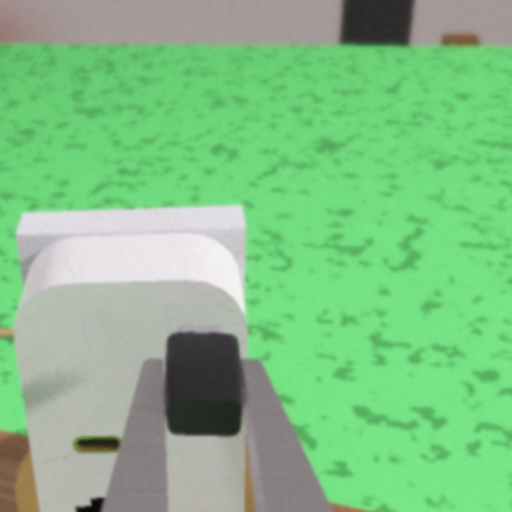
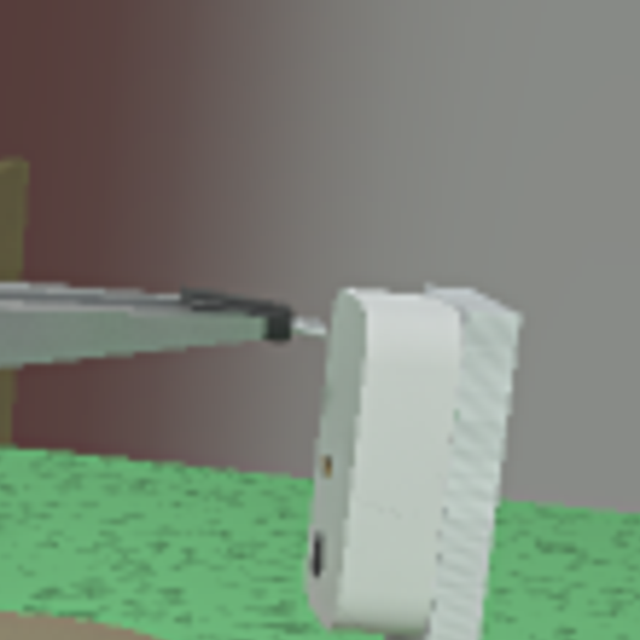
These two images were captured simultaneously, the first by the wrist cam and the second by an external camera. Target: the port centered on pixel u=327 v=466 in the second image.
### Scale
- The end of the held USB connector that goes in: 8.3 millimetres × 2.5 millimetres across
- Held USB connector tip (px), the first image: (201, 331)
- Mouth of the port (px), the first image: (98, 444)
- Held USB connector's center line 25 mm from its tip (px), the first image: (204, 405)
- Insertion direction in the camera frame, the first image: [0.02, -0.55, 0.84]
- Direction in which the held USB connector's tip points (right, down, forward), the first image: [0.04, -0.47, 0.88]
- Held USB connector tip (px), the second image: (323, 330)
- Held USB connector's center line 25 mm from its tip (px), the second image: (198, 307)
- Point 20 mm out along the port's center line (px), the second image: (231, 459)
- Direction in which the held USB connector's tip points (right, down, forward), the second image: [0.98, 0.14, 0.17]
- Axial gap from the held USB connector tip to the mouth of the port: 7 mm
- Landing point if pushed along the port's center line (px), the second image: (359, 333)
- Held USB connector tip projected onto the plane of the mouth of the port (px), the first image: (200, 310)

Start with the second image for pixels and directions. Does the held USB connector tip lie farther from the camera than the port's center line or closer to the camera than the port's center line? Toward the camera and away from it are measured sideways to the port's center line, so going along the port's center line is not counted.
Closer

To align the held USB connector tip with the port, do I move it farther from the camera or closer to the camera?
Farther

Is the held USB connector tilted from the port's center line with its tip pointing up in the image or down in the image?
Down

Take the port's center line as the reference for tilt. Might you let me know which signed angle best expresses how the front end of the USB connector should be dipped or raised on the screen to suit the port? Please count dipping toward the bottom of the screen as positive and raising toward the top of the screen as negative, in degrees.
-5°

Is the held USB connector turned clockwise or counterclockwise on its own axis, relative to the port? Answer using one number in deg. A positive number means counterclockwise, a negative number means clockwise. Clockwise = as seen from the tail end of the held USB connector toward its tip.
-3

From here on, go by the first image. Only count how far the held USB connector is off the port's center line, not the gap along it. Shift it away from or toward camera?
Away
